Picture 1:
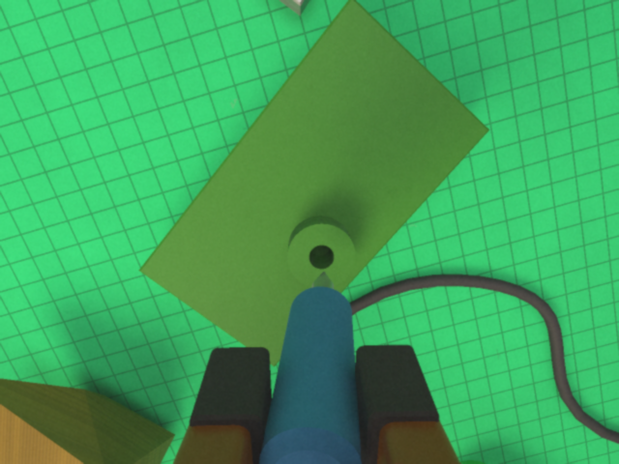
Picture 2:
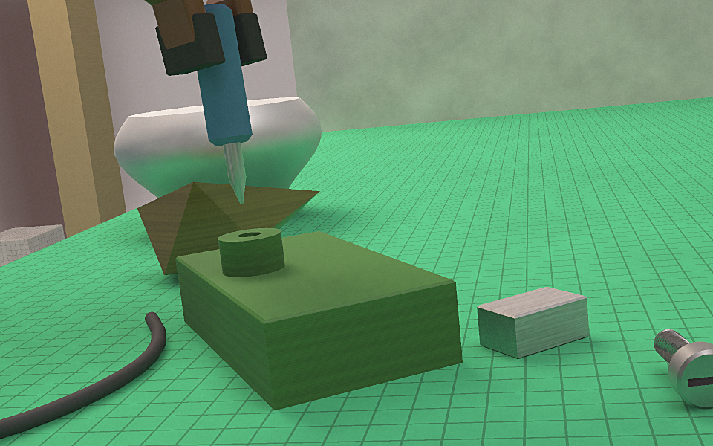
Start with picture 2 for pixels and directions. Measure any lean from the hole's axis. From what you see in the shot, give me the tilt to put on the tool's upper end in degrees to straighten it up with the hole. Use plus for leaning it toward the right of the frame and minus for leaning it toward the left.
2°
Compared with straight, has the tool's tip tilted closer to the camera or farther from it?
Closer to the camera.
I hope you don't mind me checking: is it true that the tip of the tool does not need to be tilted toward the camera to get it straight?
Yes
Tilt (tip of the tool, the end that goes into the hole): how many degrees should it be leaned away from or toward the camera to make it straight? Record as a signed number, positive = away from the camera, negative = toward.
7°
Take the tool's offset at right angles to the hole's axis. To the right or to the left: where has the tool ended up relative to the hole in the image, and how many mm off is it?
To the left, 1.3 mm
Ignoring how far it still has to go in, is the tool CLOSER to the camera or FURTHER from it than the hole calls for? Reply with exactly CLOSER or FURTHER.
FURTHER
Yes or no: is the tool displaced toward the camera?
No
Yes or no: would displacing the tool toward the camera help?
Yes
